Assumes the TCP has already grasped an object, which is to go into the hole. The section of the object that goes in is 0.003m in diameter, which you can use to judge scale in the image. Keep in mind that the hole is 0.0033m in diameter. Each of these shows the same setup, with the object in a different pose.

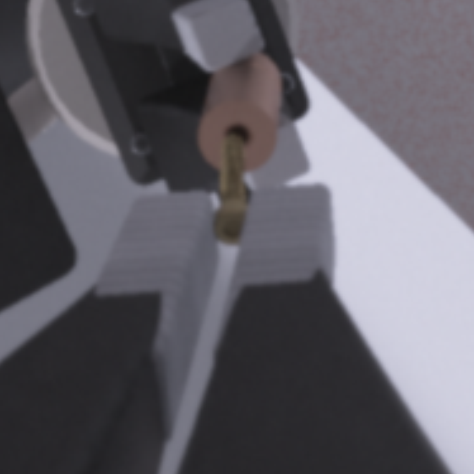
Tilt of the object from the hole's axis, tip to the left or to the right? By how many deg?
left, 3.9 degrees

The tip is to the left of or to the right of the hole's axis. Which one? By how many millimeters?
left, 0.5 mm

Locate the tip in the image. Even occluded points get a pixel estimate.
(232, 145)

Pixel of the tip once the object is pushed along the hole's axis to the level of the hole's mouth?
(237, 117)

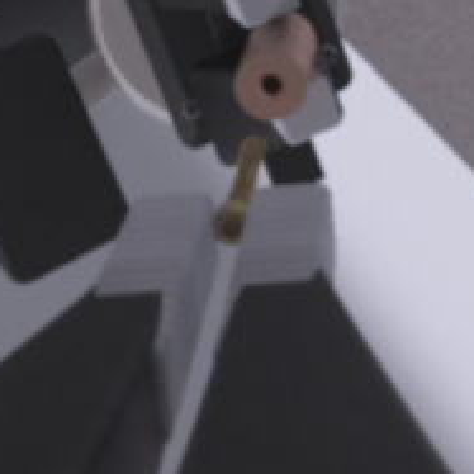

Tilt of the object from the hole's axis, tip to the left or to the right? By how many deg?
left, 0.3 degrees

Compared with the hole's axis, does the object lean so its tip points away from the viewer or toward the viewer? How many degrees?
away, 0.2 degrees

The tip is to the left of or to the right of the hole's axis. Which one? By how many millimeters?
left, 0.1 mm

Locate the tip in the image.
(253, 145)

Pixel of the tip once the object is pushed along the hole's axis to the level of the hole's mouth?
(270, 86)

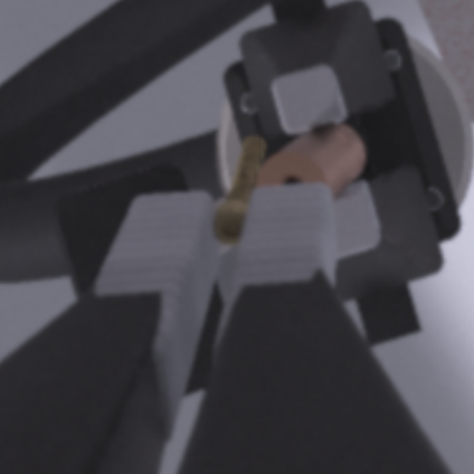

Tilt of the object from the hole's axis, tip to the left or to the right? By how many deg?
left, 12.7 degrees

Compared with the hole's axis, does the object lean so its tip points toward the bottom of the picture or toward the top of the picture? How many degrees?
up, 10.0 degrees

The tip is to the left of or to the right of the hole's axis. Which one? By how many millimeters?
left, 0.3 mm

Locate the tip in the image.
(253, 145)

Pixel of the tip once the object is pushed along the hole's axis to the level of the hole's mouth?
(289, 122)

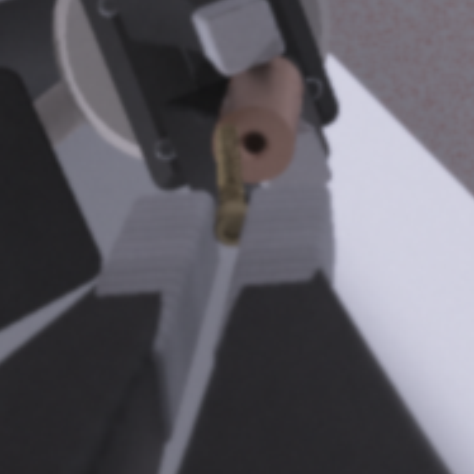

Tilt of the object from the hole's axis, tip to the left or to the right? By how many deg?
left, 8.9 degrees

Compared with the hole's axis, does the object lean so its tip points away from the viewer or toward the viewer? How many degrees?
toward, 3.2 degrees

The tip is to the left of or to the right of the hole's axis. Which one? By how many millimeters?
left, 3.8 mm

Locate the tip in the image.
(227, 133)

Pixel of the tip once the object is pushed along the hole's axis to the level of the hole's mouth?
(229, 124)

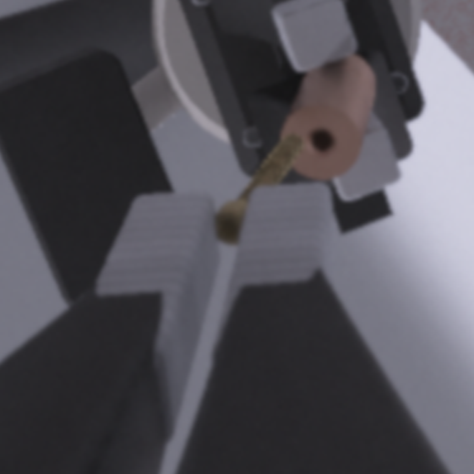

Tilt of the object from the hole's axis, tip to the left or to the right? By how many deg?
right, 7.7 degrees

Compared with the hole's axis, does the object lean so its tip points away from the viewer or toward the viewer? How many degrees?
toward, 3.8 degrees

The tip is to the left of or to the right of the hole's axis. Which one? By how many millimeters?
left, 3.4 mm

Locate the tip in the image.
(293, 143)

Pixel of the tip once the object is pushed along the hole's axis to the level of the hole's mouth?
(300, 125)

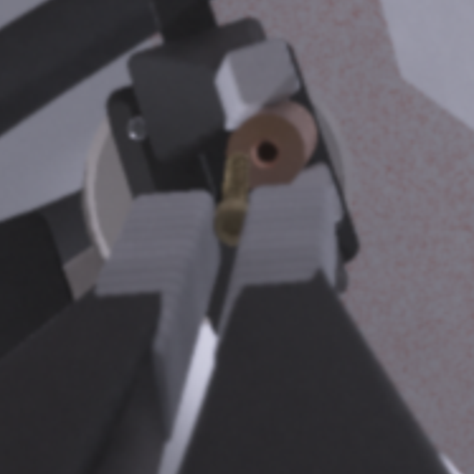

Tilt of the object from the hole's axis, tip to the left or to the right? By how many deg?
left, 6.4 degrees

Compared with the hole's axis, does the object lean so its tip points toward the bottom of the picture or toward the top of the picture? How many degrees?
up, 9.2 degrees

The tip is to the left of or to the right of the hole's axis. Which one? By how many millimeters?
left, 2.7 mm

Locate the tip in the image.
(238, 163)

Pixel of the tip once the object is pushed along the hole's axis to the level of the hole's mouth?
(247, 153)

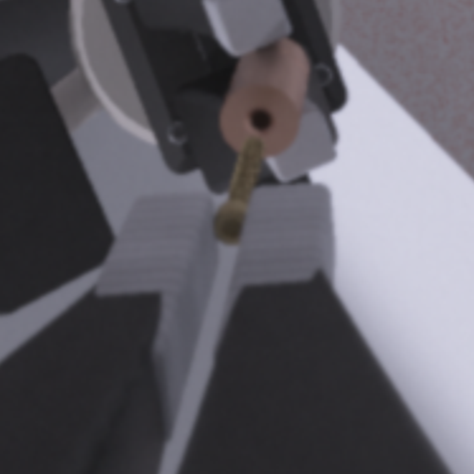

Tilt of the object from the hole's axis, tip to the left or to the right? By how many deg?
0.0 degrees

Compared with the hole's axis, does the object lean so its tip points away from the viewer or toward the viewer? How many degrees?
0.0 degrees

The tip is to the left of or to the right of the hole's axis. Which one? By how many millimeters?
0.0 mm

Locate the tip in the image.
(253, 145)

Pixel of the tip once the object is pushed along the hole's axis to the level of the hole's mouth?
(260, 121)

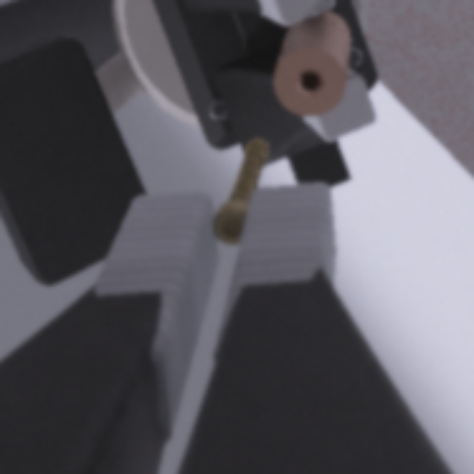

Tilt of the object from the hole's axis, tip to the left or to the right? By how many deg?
right, 0.7 degrees

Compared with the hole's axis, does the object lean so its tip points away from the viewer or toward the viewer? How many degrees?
away, 0.3 degrees

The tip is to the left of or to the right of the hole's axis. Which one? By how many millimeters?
left, 5.1 mm

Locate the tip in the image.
(257, 148)

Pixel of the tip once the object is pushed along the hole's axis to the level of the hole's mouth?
(275, 86)
